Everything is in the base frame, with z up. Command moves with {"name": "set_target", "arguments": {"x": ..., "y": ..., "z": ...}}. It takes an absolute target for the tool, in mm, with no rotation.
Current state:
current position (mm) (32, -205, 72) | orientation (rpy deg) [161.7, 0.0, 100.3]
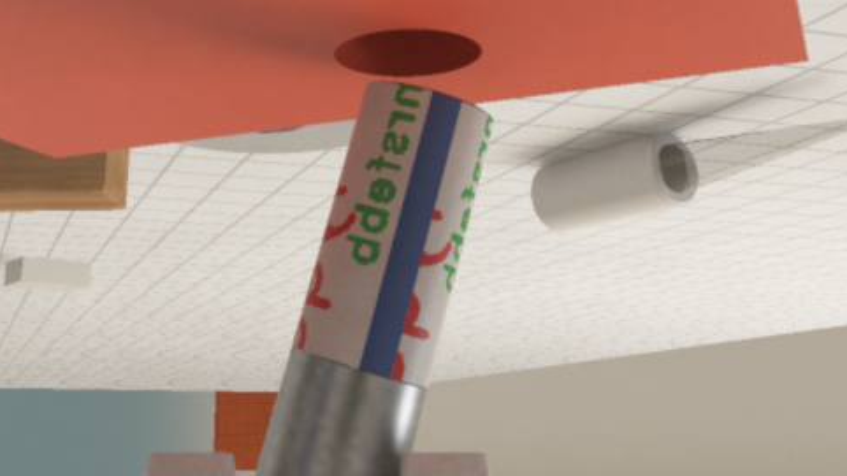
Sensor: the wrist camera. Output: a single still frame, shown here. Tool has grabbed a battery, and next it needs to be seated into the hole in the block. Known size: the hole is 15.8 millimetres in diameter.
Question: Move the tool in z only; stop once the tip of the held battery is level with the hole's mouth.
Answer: {"name": "set_target", "arguments": {"x": 32, "y": -205, "z": 68}}
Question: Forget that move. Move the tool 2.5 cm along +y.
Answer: {"name": "set_target", "arguments": {"x": 32, "y": -180, "z": 72}}
